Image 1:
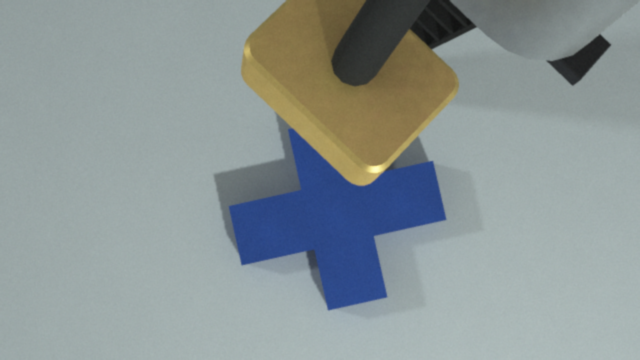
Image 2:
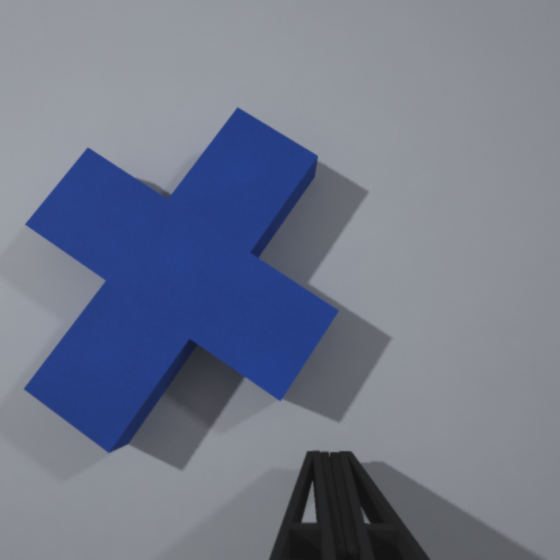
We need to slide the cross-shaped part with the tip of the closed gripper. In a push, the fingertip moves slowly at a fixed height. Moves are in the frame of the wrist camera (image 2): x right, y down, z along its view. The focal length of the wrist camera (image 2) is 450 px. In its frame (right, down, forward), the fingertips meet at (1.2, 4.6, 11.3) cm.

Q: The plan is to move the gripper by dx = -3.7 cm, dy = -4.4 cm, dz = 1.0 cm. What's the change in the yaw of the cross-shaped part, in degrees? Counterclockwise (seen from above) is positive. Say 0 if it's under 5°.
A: 0

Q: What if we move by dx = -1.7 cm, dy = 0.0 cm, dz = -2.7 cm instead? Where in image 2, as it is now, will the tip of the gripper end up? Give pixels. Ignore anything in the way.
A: (257, 520)

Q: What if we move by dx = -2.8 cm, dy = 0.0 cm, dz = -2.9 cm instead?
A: (198, 525)
